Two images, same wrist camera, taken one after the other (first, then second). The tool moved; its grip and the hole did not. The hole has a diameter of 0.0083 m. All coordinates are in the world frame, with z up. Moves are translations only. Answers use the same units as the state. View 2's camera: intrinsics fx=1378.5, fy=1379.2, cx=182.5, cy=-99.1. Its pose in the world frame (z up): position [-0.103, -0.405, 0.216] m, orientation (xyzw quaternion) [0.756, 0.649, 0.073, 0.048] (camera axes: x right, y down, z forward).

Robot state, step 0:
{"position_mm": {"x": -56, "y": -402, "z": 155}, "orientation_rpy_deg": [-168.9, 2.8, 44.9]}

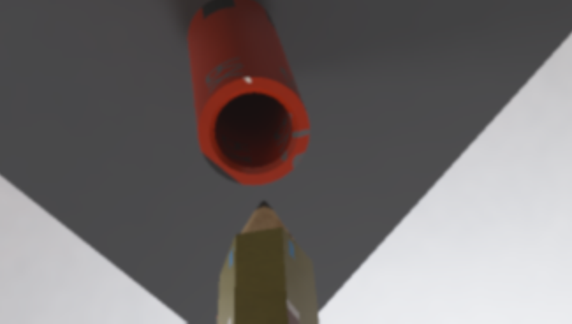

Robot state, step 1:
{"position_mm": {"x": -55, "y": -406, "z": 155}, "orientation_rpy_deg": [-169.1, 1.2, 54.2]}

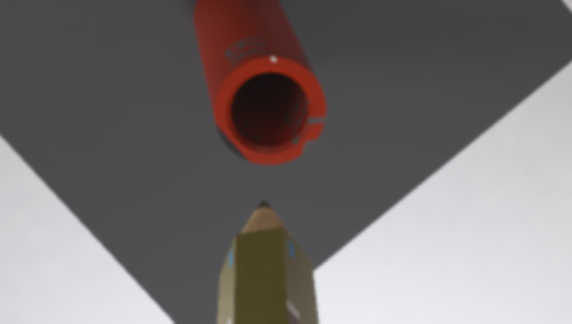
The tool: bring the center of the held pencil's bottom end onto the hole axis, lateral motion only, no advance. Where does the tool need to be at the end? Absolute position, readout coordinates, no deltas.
{"x": -59, "y": -403, "z": 155}
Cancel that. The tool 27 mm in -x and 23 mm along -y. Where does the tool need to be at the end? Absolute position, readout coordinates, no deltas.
{"x": -82, "y": -429, "z": 155}
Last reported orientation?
[-169.1, 1.2, 54.2]
